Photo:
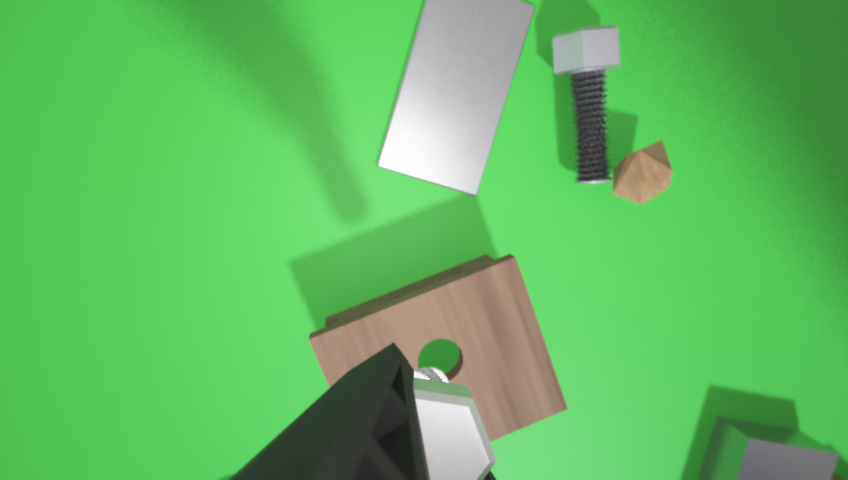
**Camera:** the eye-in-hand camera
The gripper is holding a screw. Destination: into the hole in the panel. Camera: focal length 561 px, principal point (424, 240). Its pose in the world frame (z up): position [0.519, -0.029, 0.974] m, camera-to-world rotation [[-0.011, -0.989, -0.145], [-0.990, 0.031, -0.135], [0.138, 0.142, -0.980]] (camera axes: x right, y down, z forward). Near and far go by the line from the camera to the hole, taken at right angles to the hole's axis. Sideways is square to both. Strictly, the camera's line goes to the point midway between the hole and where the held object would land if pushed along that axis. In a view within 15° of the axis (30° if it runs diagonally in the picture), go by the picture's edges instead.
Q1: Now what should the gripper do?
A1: Tilt the screw's tail end 2° right and 13° farther from the camera, pivoting on its tip. Shift the screw 6.5 mm right and 5.5 mm farther from the camera. Then push it straight in.
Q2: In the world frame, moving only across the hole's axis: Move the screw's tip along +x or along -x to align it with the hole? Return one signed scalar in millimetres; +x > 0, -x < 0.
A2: -2.8
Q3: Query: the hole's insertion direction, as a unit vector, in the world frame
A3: [0.00, 0.00, -1.00]
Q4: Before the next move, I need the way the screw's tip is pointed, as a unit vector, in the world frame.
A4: [-0.19, -0.12, -0.97]
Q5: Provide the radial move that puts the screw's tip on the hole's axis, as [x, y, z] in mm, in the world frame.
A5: [-2.8, -8.0, 0.0]
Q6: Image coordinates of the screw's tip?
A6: (426, 391)
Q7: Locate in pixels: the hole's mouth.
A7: (440, 360)
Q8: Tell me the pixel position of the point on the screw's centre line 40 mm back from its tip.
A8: (430, 442)
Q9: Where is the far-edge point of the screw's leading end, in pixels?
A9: (435, 413)
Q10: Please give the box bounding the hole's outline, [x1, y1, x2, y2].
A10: [417, 338, 463, 382]
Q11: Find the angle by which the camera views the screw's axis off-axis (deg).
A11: 12°
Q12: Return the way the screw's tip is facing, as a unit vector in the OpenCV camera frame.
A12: [-0.02, 0.05, 1.00]
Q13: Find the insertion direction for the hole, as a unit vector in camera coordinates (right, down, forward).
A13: [-0.14, -0.14, 0.98]
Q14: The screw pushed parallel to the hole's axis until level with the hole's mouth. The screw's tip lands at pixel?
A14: (413, 353)
